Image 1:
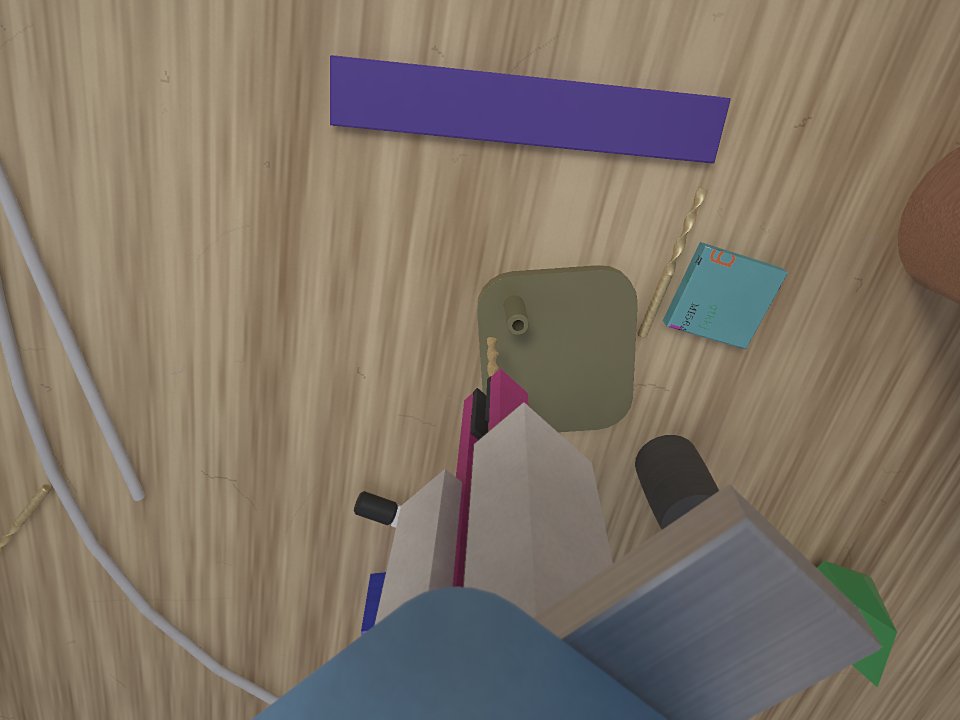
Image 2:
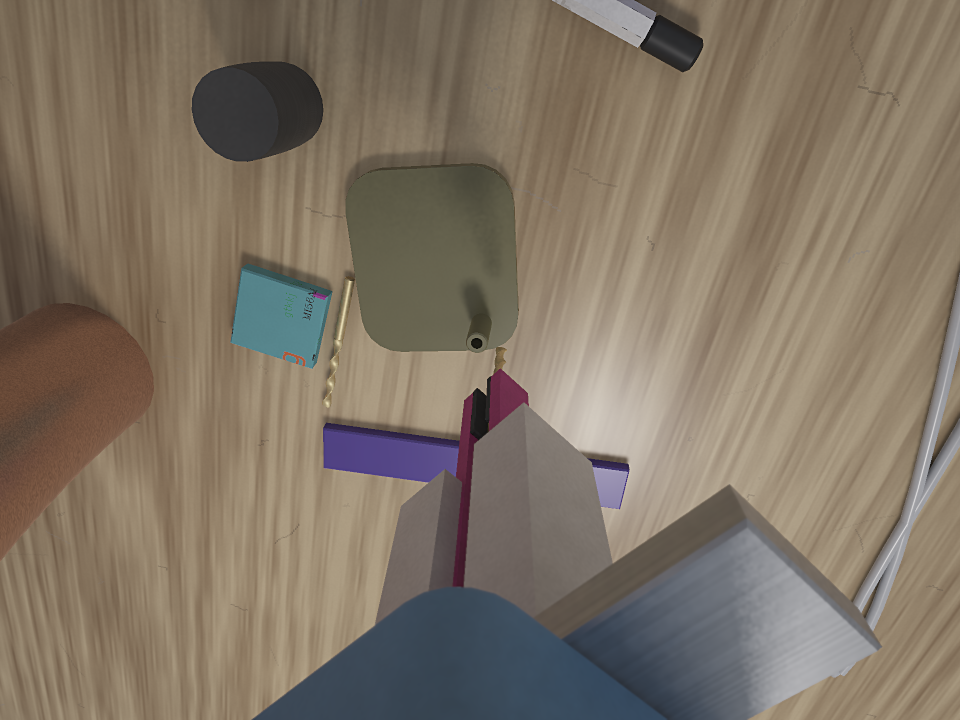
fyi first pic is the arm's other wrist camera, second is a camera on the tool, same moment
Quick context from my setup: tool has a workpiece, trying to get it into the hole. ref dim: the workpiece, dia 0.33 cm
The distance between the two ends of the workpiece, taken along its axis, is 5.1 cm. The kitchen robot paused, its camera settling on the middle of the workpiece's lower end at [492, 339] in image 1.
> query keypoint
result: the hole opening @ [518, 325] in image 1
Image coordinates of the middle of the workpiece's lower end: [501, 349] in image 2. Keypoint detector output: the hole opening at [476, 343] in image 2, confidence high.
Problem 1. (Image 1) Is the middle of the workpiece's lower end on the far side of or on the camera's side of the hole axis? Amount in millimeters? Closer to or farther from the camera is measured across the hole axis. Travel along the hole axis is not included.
0 mm

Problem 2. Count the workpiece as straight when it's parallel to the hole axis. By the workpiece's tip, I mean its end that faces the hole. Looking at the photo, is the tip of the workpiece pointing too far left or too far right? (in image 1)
It's pointing too far right.

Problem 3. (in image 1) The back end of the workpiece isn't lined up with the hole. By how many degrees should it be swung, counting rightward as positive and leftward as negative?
+2.0°

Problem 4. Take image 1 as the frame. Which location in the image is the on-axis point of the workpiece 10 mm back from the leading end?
[493, 355]

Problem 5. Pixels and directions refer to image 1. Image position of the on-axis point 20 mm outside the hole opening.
[524, 355]

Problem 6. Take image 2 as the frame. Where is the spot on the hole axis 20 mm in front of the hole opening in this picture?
[469, 373]

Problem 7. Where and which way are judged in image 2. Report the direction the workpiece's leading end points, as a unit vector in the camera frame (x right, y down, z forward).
[0.06, -0.41, 0.91]

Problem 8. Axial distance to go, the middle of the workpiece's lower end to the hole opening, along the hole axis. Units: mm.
7 mm

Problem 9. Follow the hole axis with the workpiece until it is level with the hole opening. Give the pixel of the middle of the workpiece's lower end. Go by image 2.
[502, 340]

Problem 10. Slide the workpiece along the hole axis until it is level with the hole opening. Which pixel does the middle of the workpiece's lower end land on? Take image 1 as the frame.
[491, 330]
